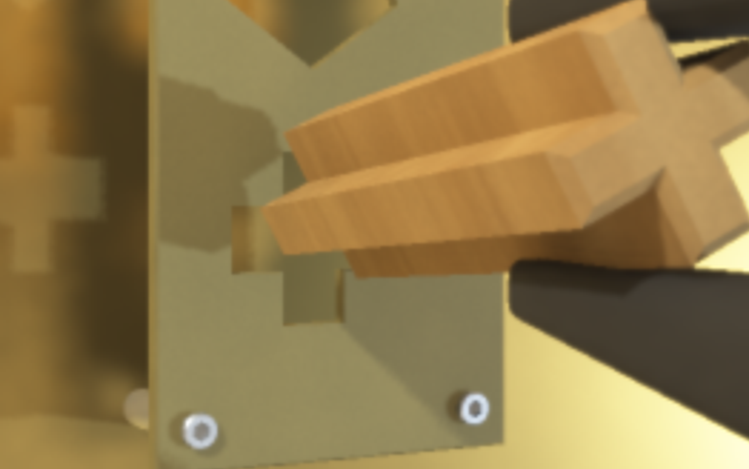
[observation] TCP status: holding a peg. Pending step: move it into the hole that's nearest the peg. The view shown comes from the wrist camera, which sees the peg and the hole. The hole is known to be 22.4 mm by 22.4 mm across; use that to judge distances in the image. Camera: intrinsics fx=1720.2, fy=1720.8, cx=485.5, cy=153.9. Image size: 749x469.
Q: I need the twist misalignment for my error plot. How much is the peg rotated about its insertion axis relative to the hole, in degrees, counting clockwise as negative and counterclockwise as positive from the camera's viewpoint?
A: 26.2°
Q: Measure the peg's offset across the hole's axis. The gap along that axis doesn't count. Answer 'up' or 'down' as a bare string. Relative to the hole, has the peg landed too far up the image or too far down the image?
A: up
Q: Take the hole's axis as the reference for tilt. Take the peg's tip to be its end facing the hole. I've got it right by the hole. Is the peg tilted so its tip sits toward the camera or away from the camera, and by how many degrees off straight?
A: Tip away from the camera, 8.4°
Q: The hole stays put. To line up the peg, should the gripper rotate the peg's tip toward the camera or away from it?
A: Rotate the tip 8.4° toward the camera.
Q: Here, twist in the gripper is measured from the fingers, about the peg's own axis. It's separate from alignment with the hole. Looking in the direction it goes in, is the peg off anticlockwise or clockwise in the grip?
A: anticlockwise
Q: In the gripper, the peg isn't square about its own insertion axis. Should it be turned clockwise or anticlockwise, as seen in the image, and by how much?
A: clockwise, 26.5°
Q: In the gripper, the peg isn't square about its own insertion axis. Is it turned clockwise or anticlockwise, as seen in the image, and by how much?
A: anticlockwise, 26.5°
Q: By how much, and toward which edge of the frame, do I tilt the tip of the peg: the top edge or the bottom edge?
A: 3.7° toward the top edge
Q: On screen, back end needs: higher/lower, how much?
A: Lower, 3.7°
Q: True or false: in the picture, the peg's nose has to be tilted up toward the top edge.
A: True
